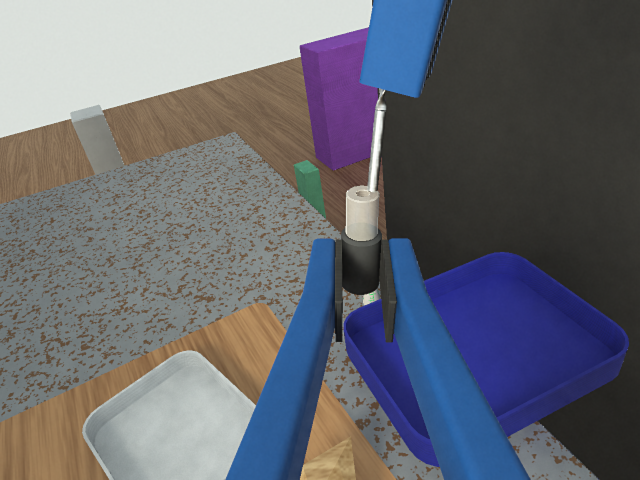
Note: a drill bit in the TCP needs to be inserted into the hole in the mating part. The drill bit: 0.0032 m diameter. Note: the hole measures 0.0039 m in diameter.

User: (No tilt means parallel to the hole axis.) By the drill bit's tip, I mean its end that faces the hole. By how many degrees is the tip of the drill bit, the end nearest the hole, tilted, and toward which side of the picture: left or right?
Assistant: 4° to the left
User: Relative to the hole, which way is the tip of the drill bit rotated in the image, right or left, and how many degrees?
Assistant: Left, 4 degrees
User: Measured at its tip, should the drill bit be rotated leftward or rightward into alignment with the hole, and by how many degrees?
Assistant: Rightward, 4°
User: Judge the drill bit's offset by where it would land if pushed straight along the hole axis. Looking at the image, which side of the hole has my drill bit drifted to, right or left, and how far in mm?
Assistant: Right, 2.8 mm
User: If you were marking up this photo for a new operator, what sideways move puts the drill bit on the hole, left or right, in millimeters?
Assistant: Left, 2.8 mm
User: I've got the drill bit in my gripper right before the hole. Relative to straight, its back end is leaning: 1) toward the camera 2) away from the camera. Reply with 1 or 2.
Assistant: 2
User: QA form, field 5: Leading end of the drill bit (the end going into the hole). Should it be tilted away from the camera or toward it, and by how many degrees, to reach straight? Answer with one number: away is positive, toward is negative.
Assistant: 18°
